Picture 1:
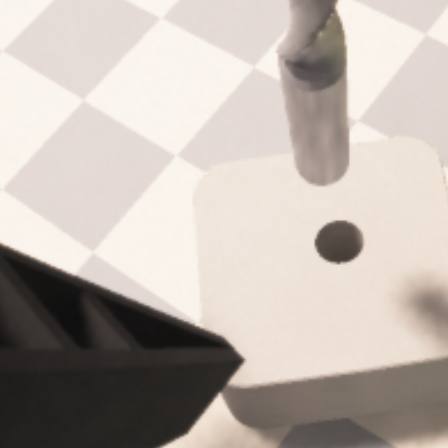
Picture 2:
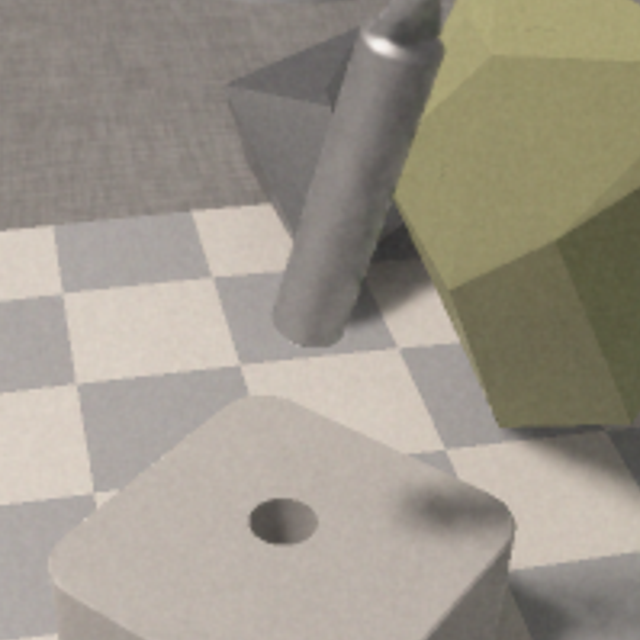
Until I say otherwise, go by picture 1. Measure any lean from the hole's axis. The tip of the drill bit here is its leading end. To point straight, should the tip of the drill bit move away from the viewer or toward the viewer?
toward
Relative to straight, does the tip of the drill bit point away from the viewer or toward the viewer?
away
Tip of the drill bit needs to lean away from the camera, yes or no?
No
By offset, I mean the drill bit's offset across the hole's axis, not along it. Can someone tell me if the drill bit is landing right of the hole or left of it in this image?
It's landing left of it.
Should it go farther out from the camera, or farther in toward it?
Farther out from the camera, 3.1 mm.
